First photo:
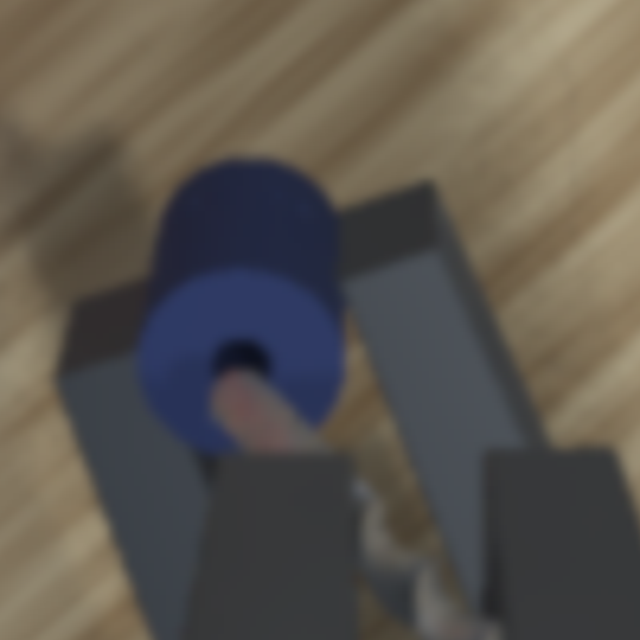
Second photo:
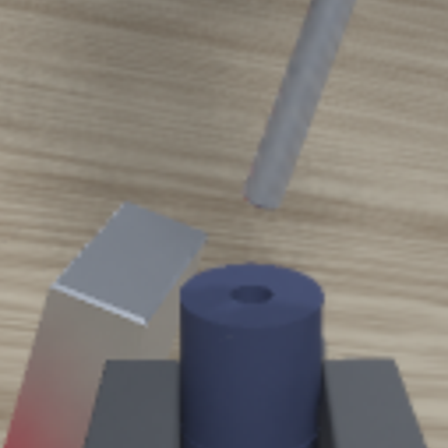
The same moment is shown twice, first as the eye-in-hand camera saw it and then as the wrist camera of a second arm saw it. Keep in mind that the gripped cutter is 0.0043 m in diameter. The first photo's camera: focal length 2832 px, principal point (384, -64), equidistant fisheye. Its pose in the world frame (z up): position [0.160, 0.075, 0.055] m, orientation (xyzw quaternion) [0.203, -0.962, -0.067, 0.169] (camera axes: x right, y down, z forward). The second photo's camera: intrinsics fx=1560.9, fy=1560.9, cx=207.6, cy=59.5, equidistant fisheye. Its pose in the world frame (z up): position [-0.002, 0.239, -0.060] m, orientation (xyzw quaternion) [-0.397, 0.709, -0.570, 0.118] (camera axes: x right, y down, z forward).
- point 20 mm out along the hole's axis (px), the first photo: (233, 490)
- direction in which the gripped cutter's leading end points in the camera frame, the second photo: [-0.31, 0.91, 0.26]
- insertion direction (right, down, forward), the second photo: [0.00, 0.95, 0.30]
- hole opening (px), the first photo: (241, 365)
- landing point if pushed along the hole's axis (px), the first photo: (242, 340)

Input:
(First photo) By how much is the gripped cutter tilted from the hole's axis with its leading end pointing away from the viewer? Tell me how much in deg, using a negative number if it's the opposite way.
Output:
10
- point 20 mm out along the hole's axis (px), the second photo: (253, 115)

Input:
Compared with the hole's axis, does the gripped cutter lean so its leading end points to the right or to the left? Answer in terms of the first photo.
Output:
left

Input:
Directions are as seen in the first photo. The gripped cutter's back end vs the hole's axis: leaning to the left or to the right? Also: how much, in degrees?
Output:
16° right
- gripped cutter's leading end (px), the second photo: (260, 202)
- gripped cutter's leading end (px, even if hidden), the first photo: (239, 397)

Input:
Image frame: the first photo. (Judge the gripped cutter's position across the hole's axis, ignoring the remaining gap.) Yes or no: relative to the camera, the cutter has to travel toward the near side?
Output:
No

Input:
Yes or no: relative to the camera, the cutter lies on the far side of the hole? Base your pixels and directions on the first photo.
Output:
No
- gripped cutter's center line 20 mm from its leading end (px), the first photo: (320, 485)
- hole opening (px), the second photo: (251, 294)
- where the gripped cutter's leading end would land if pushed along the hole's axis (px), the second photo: (258, 286)
